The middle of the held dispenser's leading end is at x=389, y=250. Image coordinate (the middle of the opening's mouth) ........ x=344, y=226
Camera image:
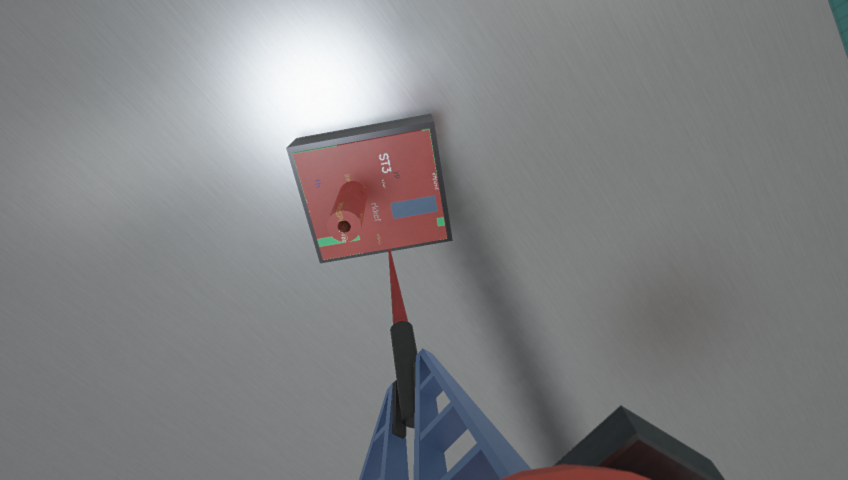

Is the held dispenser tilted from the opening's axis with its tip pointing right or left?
left

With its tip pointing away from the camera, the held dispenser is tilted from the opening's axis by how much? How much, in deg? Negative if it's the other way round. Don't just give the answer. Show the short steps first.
Tip at x=389, y=250
50 mm back along its center line: x=402, y=336
If it were straight, that would be at x=386, y=311
The difference has a component of 25.2 px away from the camera
At about 2.35 px/mm, that's 25.2 / 2.35 = 10.7 mm
Its rear end leans asin(10.7 / 50) = 12° that way, so its tip points toward the camera
Answer: -12

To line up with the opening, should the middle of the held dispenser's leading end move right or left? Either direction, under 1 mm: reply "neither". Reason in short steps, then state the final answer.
Tip at x=389, y=250, opening at x=344, y=226
Gap along the axis ≈ 23.0 mm
Pushed straight in, it lands at x=390, y=230
Its miss has a component of 46.3 px right
Scale that way ≈ 2.04 px/mm
Offset = 46.3 / 2.04 = 22.7 mm
Answer: left
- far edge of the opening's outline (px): x=343, y=232
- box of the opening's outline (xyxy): [337, 220, 350, 232]
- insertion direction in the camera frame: [-0.05, -0.41, 0.91]
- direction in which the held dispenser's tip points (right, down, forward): [-0.15, -0.61, 0.78]
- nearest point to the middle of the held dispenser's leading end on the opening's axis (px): x=338, y=246
